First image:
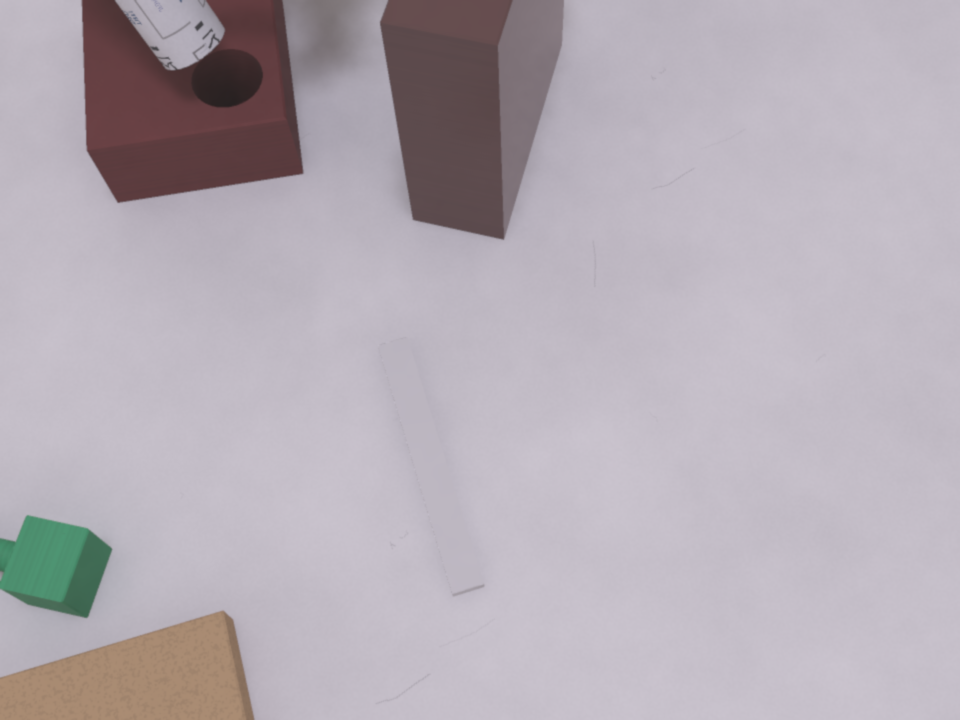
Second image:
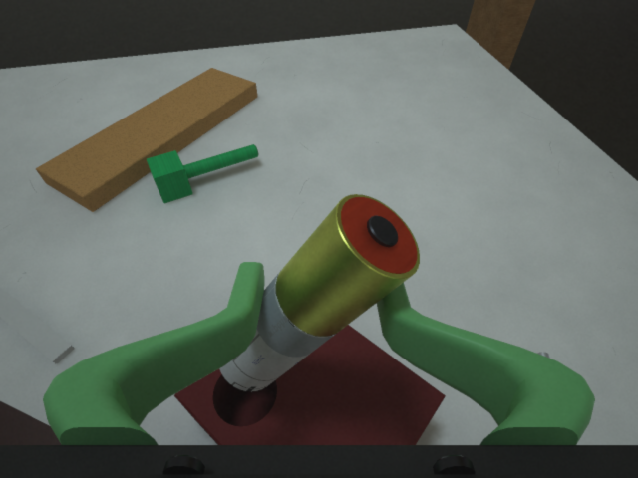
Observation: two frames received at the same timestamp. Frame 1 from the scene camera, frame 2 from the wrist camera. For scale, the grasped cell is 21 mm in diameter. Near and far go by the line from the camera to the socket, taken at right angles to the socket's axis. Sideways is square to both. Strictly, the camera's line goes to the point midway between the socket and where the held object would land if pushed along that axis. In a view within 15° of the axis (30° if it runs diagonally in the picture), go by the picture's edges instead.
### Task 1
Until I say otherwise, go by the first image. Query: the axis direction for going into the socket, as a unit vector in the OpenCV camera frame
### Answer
[0.03, 0.41, 0.91]
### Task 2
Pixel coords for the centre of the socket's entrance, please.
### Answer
x=227, y=78
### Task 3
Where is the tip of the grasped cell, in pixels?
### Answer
x=194, y=47
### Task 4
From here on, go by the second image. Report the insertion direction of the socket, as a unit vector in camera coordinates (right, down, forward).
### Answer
[0.00, 0.65, 0.76]
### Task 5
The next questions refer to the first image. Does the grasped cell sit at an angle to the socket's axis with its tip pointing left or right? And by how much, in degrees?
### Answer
right, 14°
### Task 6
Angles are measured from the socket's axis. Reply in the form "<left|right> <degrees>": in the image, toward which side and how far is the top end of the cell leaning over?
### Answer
left 14
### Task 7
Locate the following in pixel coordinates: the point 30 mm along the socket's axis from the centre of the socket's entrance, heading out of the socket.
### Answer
x=202, y=12
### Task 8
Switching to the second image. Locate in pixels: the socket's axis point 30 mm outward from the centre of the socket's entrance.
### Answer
x=229, y=356
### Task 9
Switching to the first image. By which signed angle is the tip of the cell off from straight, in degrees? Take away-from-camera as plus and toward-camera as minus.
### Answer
-27°
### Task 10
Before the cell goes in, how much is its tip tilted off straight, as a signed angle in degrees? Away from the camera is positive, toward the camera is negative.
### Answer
-27°
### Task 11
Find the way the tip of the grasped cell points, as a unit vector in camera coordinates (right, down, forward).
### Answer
[0.41, 0.63, 0.65]
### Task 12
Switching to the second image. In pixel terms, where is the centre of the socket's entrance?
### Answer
x=245, y=392
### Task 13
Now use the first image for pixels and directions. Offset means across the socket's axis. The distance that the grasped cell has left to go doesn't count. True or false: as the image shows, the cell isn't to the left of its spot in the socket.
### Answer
False
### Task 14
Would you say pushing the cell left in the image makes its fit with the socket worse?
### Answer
Yes
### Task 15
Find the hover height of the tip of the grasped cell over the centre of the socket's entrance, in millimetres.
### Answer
17 mm
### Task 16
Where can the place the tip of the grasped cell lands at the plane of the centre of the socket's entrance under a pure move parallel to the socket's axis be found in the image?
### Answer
x=208, y=83
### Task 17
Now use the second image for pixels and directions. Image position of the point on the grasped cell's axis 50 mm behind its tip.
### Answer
x=329, y=281
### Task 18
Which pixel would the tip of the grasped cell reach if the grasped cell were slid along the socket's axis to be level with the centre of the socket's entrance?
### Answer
x=255, y=377
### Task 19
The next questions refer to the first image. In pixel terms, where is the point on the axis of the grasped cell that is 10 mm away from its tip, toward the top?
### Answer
x=174, y=19
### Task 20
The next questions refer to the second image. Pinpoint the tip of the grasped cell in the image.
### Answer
x=248, y=358
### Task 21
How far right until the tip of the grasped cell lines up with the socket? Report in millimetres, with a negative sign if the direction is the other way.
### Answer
-5
